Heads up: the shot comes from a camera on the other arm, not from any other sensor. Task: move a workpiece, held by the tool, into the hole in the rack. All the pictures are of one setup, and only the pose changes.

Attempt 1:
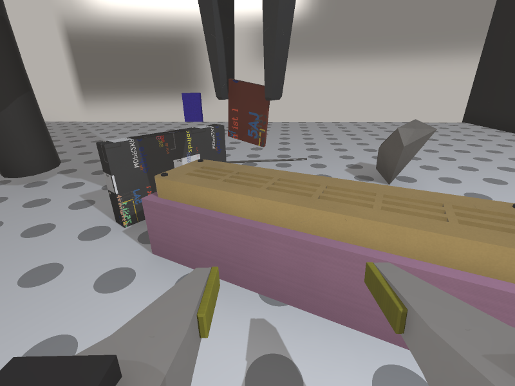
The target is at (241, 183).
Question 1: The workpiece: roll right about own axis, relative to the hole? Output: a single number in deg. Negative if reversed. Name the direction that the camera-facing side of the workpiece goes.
-1
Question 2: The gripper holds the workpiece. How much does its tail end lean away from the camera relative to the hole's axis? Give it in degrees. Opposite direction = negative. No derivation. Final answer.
-13
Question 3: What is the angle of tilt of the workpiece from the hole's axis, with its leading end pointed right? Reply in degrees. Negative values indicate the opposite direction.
-4

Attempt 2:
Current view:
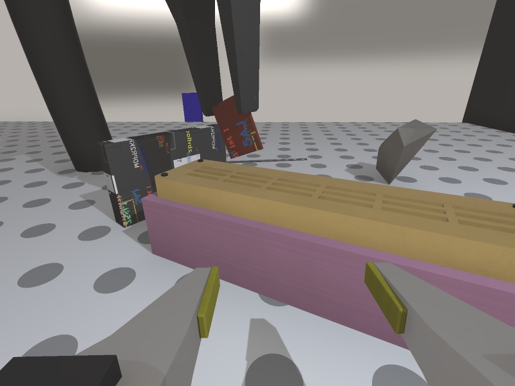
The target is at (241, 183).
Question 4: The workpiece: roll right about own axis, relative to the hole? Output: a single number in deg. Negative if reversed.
-7
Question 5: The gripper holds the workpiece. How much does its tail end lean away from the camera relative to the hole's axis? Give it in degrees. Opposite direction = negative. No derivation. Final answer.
12
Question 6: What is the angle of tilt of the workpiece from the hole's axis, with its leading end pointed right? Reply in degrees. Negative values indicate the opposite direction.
18

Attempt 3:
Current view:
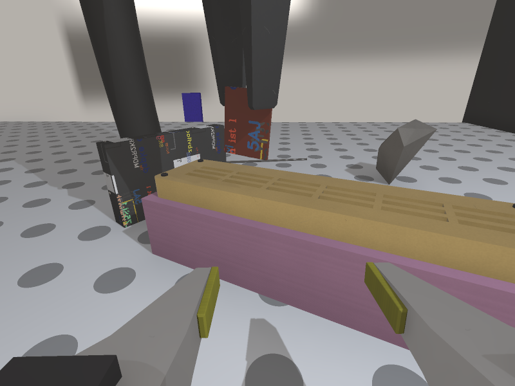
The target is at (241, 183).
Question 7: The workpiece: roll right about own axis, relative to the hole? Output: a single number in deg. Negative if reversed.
2
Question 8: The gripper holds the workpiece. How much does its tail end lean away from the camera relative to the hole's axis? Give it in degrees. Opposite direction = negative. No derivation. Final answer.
-2
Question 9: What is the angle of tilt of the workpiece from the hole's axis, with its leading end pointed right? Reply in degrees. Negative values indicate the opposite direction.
-4

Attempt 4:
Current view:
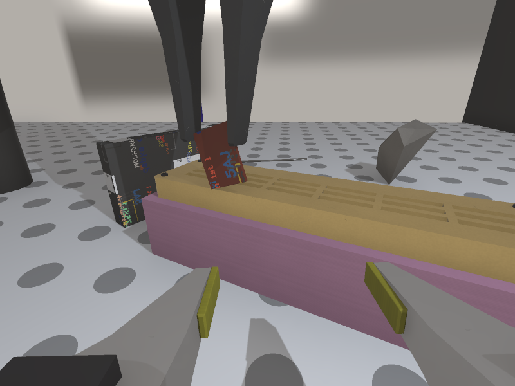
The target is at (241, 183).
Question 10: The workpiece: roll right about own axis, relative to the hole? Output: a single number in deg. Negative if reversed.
0
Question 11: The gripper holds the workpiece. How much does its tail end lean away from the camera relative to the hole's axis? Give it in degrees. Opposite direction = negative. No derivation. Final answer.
14
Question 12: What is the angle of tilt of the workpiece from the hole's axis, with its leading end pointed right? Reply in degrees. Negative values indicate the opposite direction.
14
